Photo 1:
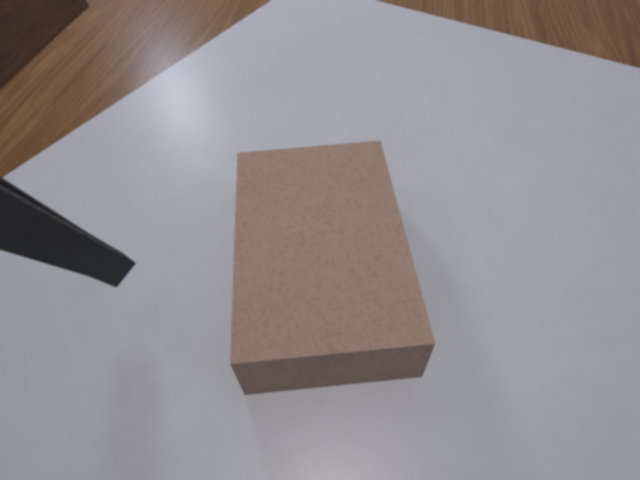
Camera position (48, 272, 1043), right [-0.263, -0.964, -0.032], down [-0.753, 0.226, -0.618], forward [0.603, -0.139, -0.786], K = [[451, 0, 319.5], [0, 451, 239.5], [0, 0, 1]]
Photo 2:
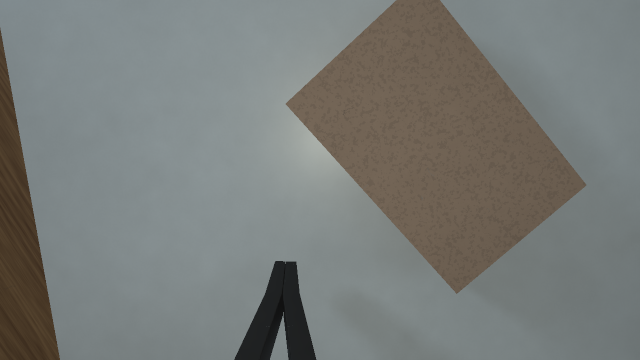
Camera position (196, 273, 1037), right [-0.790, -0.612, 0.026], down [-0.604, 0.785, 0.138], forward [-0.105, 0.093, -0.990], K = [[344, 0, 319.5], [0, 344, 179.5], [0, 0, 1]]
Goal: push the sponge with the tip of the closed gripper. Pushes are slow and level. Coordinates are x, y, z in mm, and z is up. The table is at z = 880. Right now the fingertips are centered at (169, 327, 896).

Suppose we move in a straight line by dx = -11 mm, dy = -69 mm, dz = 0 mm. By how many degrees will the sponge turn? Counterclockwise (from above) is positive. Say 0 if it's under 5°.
0

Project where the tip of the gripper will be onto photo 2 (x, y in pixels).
(408, 160)

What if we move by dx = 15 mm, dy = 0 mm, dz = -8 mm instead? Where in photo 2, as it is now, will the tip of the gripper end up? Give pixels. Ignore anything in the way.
(260, 246)

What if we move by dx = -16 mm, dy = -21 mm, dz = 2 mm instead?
(345, 259)

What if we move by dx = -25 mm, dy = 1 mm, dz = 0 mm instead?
(330, 306)

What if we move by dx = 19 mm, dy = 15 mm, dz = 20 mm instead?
(217, 294)
